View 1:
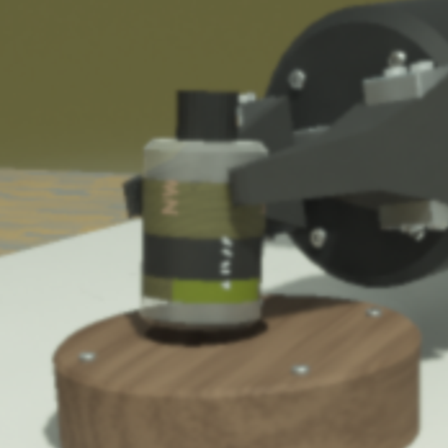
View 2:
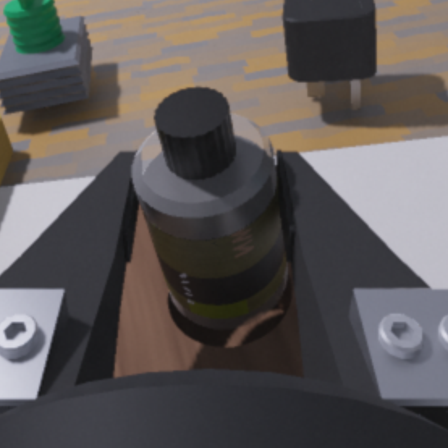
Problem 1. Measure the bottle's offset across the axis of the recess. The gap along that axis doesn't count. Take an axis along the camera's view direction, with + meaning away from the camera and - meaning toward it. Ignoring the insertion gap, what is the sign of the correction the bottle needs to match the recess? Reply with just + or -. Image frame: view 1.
+

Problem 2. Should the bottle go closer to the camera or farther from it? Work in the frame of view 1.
Farther

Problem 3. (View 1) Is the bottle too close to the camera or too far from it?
Too close

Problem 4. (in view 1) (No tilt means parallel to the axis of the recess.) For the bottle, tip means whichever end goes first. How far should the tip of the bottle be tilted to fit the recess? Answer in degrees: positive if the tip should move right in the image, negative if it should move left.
+6°

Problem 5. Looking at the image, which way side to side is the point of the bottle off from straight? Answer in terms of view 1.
Left

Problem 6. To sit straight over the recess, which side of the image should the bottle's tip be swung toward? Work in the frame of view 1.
Right

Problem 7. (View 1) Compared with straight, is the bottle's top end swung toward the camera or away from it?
The top end is swung away from the camera.

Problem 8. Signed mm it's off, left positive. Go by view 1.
2 mm
